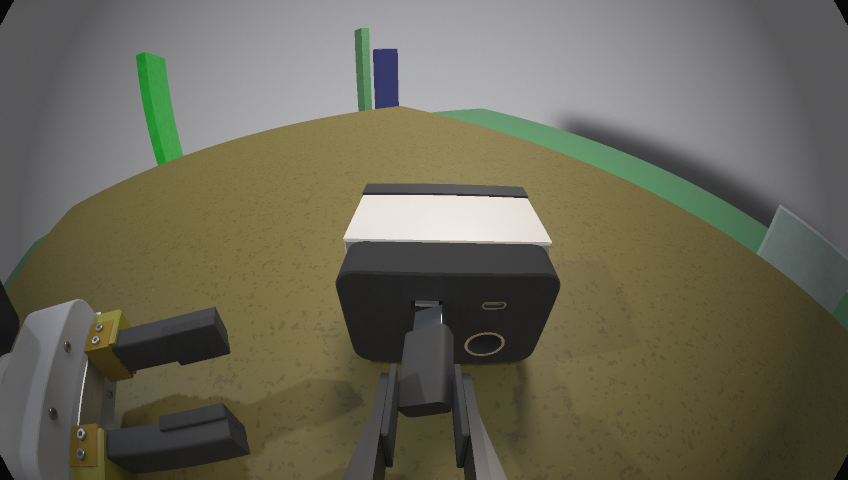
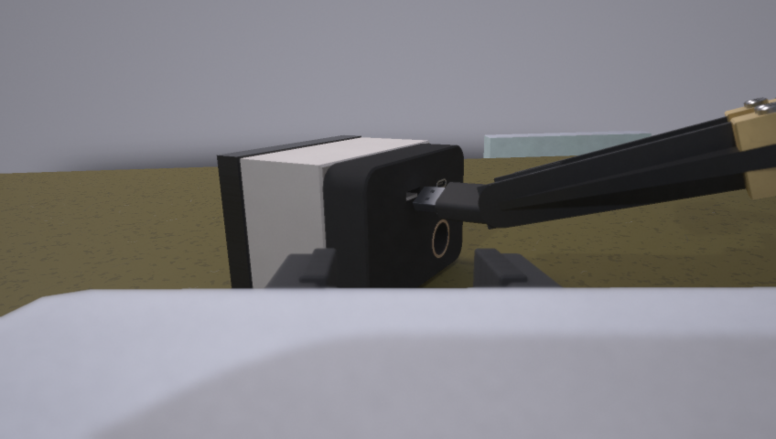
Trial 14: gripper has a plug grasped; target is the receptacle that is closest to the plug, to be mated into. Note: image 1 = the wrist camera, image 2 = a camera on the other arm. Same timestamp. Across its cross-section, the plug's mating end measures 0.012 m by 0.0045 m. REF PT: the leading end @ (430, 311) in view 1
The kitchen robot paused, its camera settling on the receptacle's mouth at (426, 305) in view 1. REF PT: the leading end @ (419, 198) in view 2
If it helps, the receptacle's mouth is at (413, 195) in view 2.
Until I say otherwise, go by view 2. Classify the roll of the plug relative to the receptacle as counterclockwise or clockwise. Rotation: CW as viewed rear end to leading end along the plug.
counterclockwise
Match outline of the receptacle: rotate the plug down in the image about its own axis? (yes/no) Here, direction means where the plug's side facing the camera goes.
no
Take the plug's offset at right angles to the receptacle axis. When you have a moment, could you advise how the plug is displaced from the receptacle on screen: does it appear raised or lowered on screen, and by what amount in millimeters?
Lowered, 1.0 mm
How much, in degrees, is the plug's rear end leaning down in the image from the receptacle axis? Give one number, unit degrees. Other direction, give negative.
-1
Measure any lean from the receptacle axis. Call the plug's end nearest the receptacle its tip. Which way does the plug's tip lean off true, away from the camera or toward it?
Away
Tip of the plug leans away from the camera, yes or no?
Yes
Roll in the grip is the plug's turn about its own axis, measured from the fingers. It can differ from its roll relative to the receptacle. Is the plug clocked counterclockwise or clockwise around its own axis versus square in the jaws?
counterclockwise
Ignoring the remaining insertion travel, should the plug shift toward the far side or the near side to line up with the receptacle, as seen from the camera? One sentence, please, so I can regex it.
It should shift toward the near side.
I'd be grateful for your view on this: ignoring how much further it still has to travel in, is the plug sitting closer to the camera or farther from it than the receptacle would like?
farther
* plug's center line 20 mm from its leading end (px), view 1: (428, 351)
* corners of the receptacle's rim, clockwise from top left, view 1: (410, 300), (443, 301), (442, 309), (411, 309)
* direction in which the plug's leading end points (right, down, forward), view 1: [0.06, -0.53, 0.84]
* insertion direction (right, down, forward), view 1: [0.03, -0.56, 0.83]
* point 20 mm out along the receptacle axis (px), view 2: (456, 199)
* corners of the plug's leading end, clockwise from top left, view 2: (424, 185), (426, 194), (414, 210), (412, 202)
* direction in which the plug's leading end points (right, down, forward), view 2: [-0.83, -0.10, 0.55]
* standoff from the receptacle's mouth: 2.1 mm
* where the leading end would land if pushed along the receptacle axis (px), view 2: (415, 197)
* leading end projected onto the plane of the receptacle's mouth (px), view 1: (430, 307)
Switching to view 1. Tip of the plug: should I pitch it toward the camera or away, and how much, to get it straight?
Toward, 2°
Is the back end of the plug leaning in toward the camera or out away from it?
toward
